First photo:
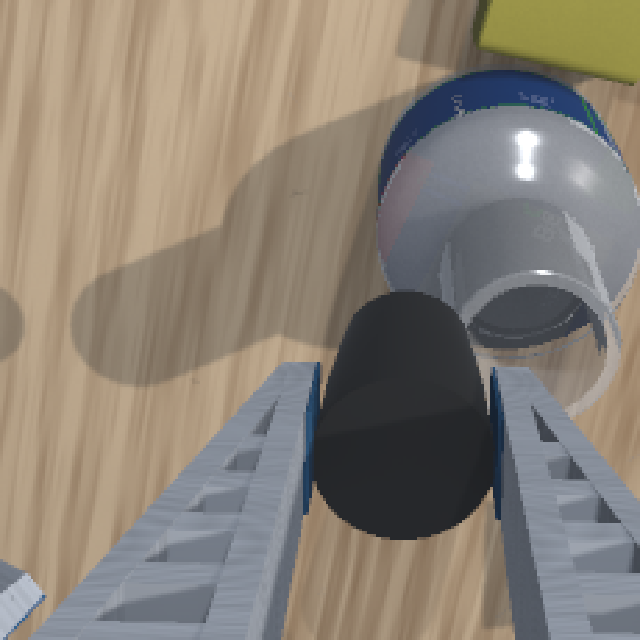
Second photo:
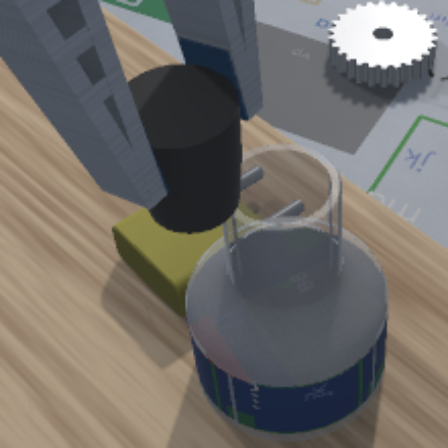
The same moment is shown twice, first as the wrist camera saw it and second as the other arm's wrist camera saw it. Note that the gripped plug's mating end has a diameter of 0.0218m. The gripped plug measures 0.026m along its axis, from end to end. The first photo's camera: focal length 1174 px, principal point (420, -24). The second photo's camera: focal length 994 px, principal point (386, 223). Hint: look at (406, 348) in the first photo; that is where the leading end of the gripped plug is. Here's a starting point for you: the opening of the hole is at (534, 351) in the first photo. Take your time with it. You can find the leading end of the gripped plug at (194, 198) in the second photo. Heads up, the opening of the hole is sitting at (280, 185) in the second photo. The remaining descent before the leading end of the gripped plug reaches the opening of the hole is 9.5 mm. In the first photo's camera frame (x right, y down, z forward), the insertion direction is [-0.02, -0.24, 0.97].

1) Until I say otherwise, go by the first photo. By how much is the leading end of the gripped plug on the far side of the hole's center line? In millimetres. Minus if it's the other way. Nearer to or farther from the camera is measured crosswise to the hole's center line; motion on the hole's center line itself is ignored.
-8.7
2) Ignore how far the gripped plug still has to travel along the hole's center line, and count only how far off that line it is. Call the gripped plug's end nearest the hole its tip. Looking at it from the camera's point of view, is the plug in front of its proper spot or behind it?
front
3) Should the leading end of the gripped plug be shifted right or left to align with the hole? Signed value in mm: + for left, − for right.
-19.1
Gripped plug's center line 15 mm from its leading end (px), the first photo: (404, 409)
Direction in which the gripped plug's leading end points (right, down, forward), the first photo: [0.00, -0.24, 0.97]
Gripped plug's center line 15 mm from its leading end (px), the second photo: (184, 146)
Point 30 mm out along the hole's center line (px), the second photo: (273, 79)
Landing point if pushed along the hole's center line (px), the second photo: (199, 229)
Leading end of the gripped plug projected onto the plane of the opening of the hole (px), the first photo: (405, 314)
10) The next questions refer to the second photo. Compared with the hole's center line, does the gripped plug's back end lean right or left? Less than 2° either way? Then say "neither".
neither
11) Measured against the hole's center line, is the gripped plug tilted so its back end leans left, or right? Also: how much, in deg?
1° left
